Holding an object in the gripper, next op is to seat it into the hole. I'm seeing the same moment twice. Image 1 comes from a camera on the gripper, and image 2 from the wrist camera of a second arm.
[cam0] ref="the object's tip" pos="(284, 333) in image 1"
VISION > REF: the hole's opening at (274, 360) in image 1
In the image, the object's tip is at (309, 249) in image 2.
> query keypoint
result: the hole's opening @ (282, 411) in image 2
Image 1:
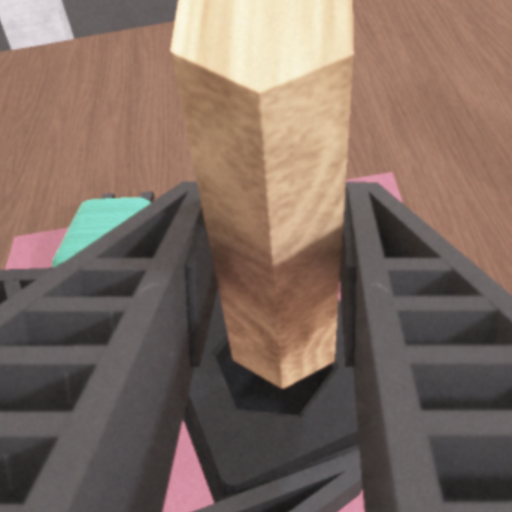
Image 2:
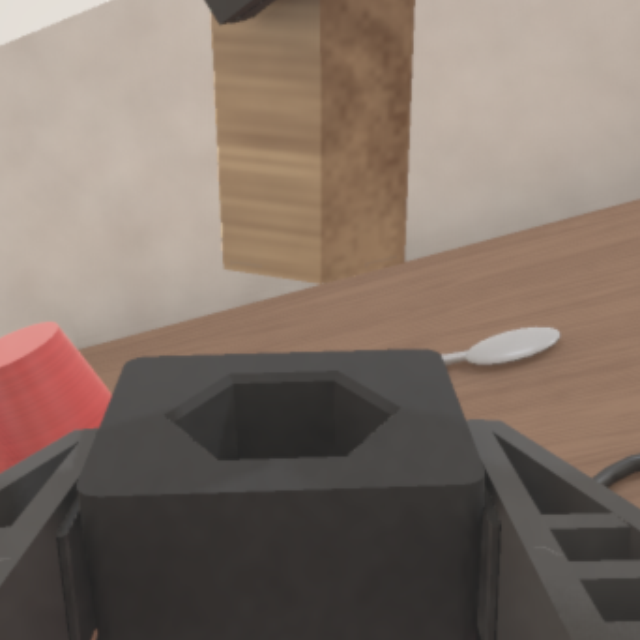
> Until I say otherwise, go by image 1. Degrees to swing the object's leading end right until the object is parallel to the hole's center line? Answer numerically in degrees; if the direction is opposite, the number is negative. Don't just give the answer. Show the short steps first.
Leading end at (284, 333)
50 mm back along its center line: (272, 140)
If it were straight, that would be at (288, 127)
The difference has a component of 15.7 px left
At about 9.2 px/mm, that's 15.7 / 9.2 = 1.7 mm
Its rear end leans asin(1.7 / 50) = 2° that way, so its leading end points right
Answer: -2
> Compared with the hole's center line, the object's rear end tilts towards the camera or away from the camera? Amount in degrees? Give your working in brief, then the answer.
If it were straight, the object would be seen about 26° from end-on
It's seen about 24° from end-on
Its rear end leans 26 - 24 = 2° towards the camera, so its leading end points away from the camera
Answer: 2° towards
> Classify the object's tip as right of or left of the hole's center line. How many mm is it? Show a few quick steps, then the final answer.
Leading end at (284, 333), hole at (274, 360)
Gap along the axis ≈ 15.8 mm
Pushed straight in, it lands at (283, 374)
Its miss has a component of 9.6 px right
Scale that way ≈ 5.69 px/mm
Offset = 9.6 / 5.69 = 1.7 mm
Answer: 1.7 mm right
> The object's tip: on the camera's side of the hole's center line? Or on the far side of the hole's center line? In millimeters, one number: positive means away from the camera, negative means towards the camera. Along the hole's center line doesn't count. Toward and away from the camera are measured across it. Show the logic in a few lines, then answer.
Image 1: leading end at (284, 333), hole at (274, 360)
Image 2: leading end at (309, 249), hole at (282, 411)
Let g be the gap along the axis, d the offset away from image 1's camera, and s the offset to the right in image 1
s ≈ 1.7 mm
In image 1 it looks 4.2 mm out along the axis: 0.41 g + 0.91 d - 0.01 s = 4.2
In image 2 it looks 14.5 mm out along the axis: 0.91 g + 0.17 d + 0.38 s = 14.5
Solving: g = 15.7 mm, d = -2.4 mm
Answer: -2.4
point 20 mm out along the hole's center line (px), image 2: (274, 205)
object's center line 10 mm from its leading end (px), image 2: (309, 137)
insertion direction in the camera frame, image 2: [0.01, 0.90, 0.43]
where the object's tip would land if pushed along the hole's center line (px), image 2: (314, 408)
